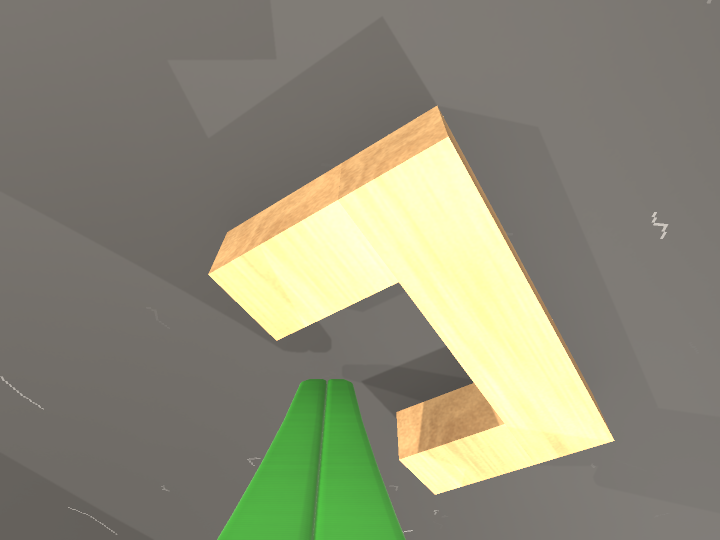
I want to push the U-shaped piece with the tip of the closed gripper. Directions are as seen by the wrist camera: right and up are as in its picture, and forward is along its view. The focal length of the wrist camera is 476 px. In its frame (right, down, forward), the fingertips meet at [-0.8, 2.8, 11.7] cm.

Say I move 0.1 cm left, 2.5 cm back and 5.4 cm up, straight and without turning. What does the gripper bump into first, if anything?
The U-shaped piece

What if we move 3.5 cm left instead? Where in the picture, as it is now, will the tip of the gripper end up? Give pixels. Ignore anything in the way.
[185, 385]

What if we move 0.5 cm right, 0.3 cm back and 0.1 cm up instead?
[347, 384]
